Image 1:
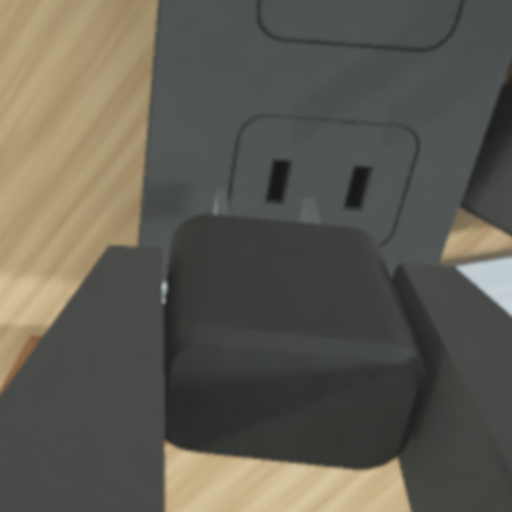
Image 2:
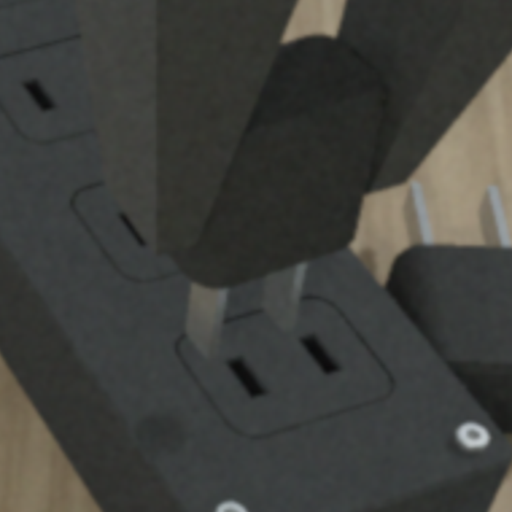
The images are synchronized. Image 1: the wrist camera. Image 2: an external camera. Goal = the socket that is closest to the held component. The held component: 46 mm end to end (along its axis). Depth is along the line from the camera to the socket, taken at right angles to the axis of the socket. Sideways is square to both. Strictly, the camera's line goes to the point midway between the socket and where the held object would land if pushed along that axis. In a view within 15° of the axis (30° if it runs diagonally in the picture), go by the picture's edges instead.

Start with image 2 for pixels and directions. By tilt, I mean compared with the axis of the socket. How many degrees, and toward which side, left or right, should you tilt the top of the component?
5 degrees, right
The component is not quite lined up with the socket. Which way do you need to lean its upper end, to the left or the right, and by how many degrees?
To the right, 5°
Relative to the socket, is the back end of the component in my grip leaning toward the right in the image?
No
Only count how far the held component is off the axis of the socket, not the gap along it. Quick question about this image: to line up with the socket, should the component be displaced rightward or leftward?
It should be displaced rightward.
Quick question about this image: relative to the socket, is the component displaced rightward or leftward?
It's displaced leftward.
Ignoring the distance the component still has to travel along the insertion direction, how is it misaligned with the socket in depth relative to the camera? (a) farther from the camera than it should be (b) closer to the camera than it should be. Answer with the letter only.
b
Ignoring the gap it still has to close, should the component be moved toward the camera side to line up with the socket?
No
